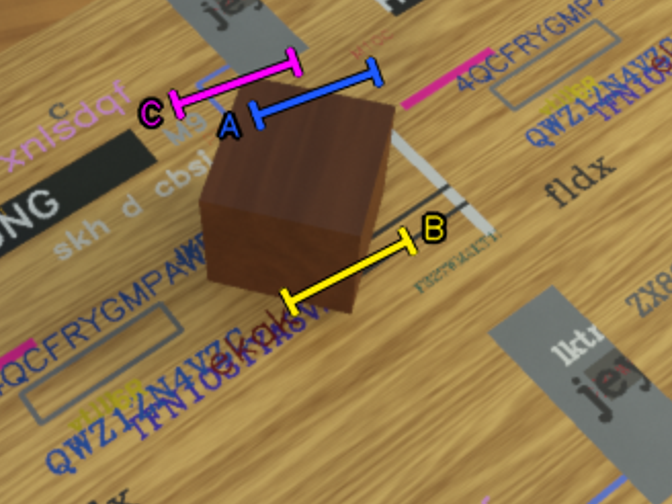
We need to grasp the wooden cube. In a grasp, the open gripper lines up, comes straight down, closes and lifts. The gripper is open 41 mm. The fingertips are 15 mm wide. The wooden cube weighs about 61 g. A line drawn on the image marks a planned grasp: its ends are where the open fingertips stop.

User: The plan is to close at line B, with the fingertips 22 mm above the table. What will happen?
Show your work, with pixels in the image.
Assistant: Open fingertips: [289, 302] and [407, 241]
Way in: clear.
The fingers overlap it by 25 mm from their tips.
They meet a corner or a slope.
That's too steep for friction to hold.
Answer: It slips out as the fingers close.
